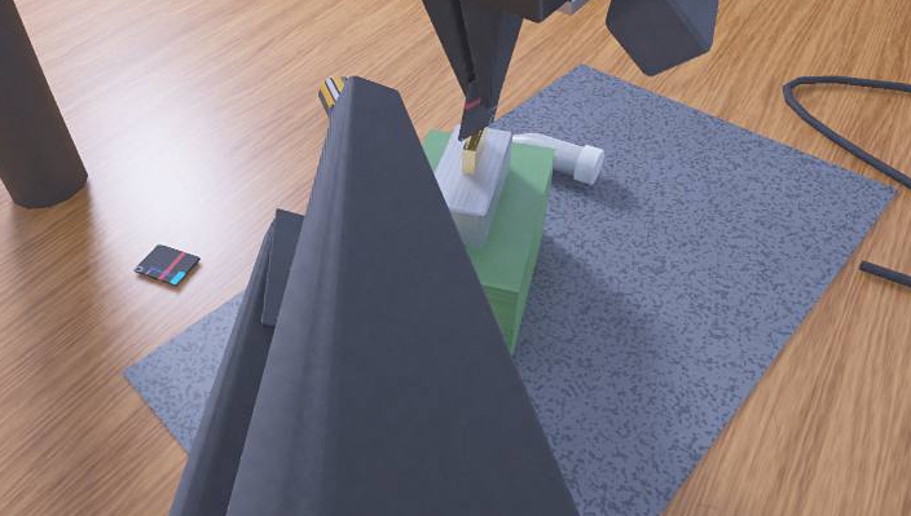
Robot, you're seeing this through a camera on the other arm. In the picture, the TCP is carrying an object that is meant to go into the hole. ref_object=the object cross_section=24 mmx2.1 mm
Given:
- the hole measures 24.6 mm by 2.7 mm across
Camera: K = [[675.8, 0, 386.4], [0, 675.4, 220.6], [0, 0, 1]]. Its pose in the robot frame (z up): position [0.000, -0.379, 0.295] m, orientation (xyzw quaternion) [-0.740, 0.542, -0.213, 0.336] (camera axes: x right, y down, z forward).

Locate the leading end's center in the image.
(475, 131)

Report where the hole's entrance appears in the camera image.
(475, 133)

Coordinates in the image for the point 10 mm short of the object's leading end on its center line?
(479, 114)

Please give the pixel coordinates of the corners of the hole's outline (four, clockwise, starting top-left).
(478, 118), (484, 119), (472, 148), (466, 147)

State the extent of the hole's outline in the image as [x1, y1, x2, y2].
[466, 118, 484, 148]

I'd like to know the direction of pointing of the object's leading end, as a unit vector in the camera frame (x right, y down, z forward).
[-0.08, 0.70, 0.71]

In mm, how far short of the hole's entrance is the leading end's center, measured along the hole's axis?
1.0 mm

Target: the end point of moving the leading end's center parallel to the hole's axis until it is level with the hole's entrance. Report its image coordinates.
(475, 133)

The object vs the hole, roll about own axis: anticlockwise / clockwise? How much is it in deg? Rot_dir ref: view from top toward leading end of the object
clockwise, 28°

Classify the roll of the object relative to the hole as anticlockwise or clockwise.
clockwise

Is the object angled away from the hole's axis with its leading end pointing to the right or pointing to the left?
left

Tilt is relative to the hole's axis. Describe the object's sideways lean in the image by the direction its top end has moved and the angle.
Right, 7°

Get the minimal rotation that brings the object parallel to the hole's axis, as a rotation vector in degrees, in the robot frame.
[-8, 0, 0]

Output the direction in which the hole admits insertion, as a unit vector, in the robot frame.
[0.00, 0.00, -1.00]

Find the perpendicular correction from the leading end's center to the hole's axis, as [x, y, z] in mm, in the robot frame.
[-0.1, 0.0, 0.0]

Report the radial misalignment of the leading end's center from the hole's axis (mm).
0.1 mm
